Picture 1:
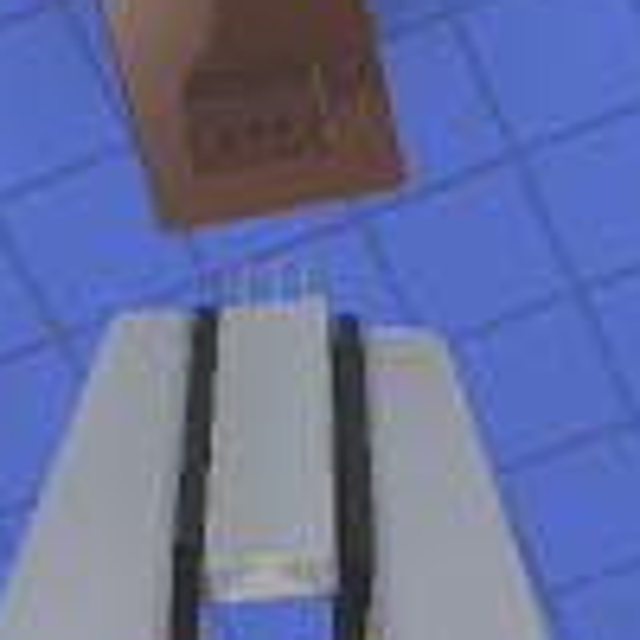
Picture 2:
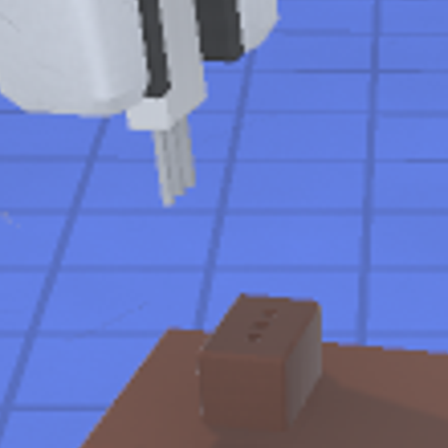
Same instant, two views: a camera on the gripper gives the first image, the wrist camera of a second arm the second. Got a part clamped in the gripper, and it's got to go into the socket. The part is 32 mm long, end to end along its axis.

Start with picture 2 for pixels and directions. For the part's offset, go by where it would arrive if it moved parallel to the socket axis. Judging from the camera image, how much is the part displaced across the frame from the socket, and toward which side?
6.2 mm toward the left

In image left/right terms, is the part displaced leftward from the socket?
Yes

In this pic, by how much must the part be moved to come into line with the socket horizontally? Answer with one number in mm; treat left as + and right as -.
-6.2 mm

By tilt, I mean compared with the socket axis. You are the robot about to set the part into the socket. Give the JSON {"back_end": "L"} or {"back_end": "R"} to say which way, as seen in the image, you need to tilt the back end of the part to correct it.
{"back_end": "R"}

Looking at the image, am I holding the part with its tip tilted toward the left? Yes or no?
No

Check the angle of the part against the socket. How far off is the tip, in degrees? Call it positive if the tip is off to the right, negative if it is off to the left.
+5°

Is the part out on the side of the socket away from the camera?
Yes

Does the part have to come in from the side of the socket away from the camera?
Yes

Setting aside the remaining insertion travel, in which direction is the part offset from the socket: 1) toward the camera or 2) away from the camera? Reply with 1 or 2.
2
